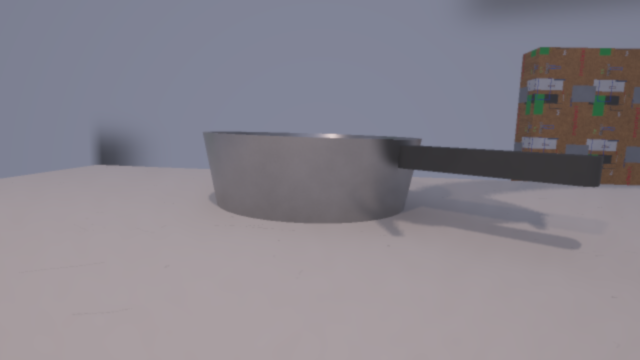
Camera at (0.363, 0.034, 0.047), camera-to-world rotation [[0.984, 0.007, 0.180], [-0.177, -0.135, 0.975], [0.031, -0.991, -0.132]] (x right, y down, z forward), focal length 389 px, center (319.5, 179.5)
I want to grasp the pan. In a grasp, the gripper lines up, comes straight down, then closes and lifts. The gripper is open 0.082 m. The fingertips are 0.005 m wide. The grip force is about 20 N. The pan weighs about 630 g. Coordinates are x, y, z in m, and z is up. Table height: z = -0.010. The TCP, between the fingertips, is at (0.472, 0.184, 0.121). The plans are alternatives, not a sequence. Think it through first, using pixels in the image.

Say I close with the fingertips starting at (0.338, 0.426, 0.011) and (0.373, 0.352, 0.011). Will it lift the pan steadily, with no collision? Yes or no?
Open fingertips: (222, 162) and (262, 171)
Their height above the table: 0.021 m
Way in: clear.
The fingers overlap it by 0.031 m from their tips.
Width at the pads: 0.011 m
Once gripped, the pads press on it about 25° from head-on.
Weight: about 630 g
Center of mass: (317, 179), 0.083 m horizontally from the middle of where it's gripped
That's more twist than the pads can resist.
Answer: No

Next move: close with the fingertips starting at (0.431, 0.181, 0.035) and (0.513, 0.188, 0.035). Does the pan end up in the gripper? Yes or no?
Open fingertips: (419, 161) and (580, 162)
Their height above the table: 0.045 m
Way in: a finger hits the pan at (582, 157).
Answer: No
